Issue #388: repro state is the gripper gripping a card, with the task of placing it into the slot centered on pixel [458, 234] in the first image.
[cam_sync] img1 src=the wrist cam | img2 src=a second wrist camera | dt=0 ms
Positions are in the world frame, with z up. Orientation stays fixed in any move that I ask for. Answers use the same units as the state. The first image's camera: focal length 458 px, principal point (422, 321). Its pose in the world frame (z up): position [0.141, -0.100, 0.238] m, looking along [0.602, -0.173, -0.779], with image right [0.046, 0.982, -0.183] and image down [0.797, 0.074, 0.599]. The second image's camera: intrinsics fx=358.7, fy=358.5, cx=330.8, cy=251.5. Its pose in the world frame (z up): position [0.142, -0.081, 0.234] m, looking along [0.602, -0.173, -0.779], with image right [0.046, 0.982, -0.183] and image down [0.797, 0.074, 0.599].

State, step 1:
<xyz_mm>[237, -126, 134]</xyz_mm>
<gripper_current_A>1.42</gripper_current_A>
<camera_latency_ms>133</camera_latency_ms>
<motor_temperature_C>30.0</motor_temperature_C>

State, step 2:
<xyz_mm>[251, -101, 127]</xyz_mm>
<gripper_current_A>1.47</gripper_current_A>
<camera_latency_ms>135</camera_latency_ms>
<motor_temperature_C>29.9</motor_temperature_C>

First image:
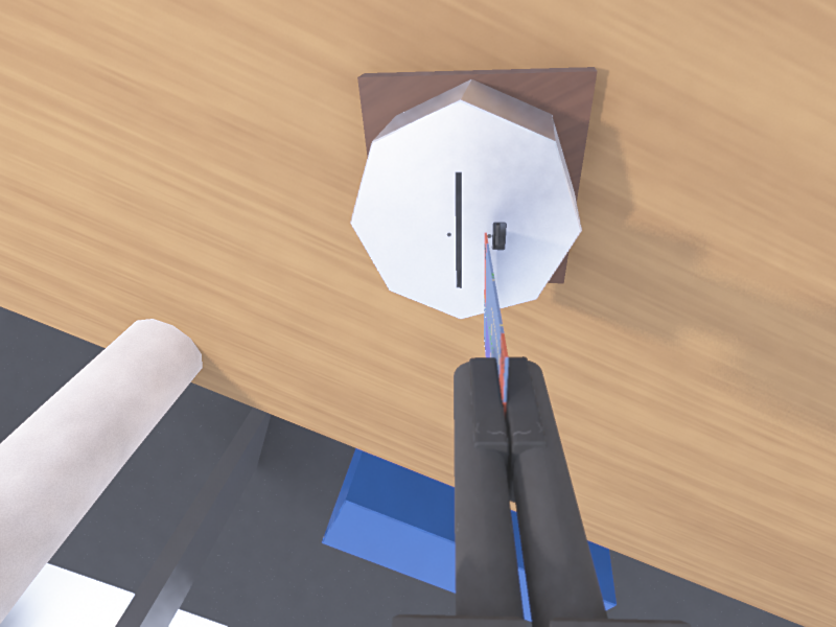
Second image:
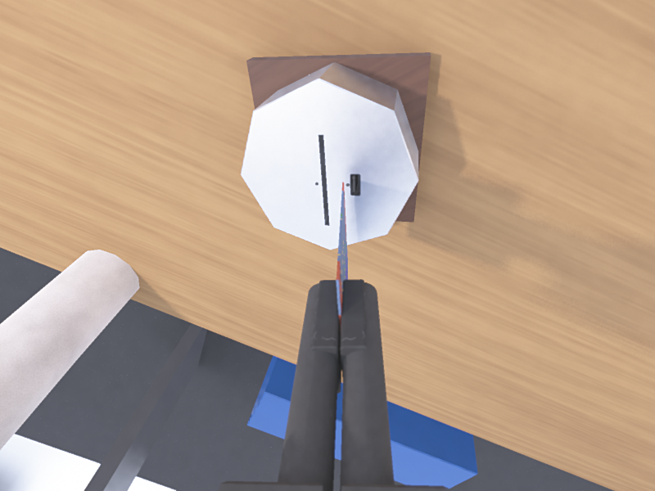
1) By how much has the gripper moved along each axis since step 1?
[14, 25, -7]
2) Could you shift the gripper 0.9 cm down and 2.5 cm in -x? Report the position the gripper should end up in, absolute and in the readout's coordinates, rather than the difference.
[226, -101, 118]
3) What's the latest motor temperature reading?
29.9 C
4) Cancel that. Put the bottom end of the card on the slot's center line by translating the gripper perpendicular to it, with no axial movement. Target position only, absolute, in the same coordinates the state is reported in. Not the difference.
[229, -114, 127]
